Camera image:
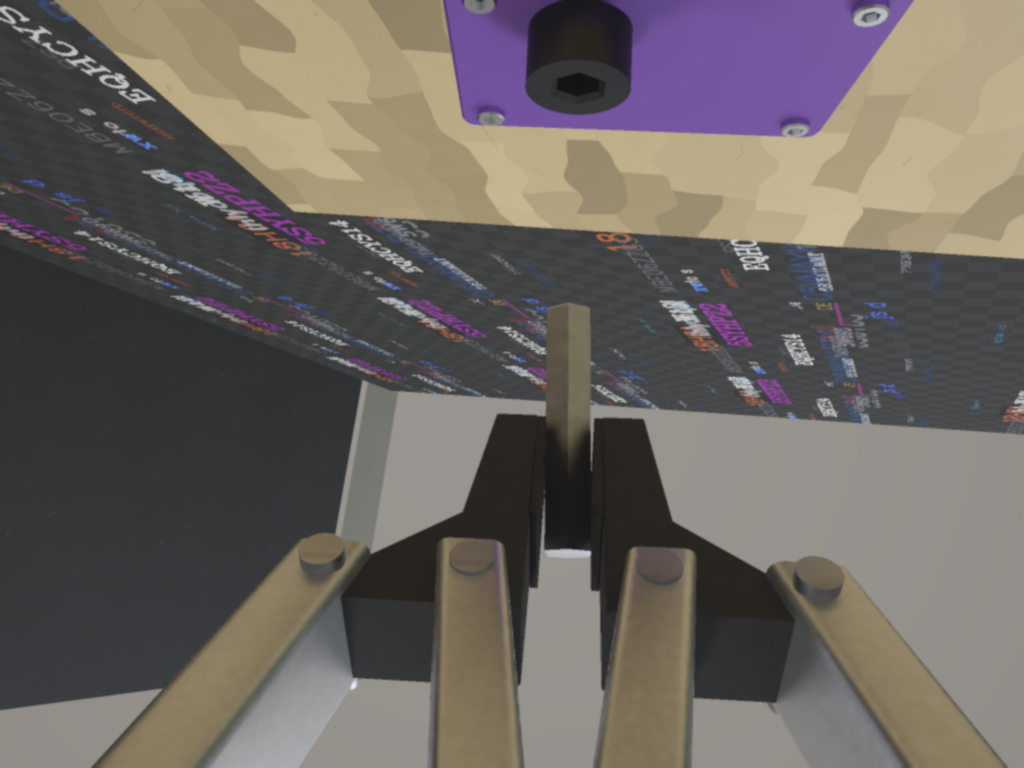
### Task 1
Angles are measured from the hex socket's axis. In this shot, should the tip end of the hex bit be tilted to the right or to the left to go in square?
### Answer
It should be tilted to the right.
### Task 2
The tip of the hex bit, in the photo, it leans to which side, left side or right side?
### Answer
left
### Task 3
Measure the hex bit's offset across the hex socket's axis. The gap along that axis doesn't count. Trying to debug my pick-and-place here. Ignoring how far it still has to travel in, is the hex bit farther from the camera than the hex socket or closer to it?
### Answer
Farther
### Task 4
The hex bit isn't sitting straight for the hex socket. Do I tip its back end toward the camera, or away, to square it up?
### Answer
Away
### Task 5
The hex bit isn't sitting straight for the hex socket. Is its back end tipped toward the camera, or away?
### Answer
Toward
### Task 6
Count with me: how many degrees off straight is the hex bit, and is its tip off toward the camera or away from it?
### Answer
7 degrees, away from the camera.
